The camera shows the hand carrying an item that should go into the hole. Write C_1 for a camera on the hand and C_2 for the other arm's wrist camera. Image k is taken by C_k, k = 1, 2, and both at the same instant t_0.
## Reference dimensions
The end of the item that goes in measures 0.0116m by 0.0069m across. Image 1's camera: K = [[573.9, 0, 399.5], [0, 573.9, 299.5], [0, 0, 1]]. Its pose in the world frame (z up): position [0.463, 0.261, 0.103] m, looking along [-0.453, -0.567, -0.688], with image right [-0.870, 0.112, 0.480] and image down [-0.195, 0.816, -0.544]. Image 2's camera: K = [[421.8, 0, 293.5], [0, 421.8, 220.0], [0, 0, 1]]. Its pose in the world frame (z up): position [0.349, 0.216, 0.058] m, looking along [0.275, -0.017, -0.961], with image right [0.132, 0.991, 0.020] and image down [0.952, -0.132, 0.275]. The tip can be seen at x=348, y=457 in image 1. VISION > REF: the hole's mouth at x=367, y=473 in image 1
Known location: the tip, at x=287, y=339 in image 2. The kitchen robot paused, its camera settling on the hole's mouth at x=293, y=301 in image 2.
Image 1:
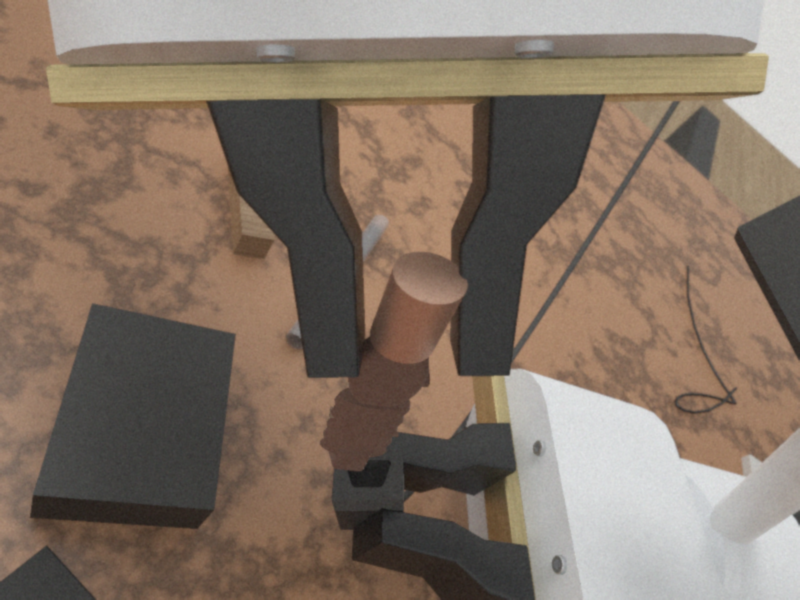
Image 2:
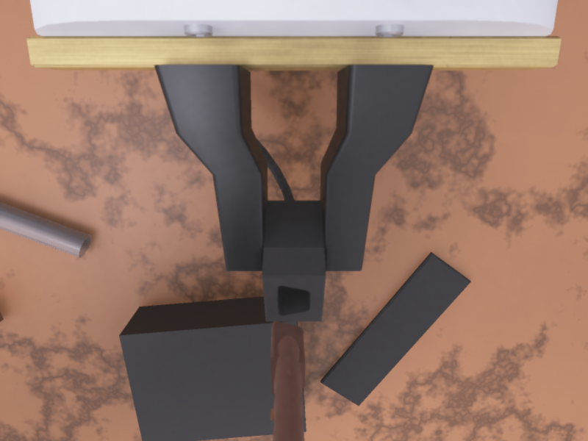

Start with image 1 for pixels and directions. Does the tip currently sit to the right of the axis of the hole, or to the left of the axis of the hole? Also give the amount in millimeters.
left, 4.2 mm

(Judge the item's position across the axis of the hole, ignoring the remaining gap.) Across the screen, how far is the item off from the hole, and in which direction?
4.2 mm to the left
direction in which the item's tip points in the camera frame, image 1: [-0.25, 0.60, 0.76]
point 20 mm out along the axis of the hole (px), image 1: x=362, y=439

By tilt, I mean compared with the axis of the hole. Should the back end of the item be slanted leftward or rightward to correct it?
It should be slanted leftward.
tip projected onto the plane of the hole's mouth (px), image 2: x=288, y=312
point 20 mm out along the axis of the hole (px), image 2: x=293, y=388

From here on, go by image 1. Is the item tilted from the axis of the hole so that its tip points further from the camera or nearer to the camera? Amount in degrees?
further, 4 degrees

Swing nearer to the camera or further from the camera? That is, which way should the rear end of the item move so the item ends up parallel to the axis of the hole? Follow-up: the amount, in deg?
further, 4 degrees

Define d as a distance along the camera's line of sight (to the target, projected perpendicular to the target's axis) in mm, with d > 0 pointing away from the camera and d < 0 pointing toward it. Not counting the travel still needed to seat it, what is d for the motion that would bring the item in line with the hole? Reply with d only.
-2.3
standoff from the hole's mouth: 6.9 mm
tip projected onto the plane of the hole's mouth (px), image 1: x=350, y=468
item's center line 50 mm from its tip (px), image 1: x=396, y=352
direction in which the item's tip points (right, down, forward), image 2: [-0.02, -0.50, 0.86]

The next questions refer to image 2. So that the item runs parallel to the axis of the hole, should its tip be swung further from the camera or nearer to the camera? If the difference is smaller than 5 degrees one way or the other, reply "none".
nearer

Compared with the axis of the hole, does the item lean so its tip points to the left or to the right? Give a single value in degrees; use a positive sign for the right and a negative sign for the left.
-1
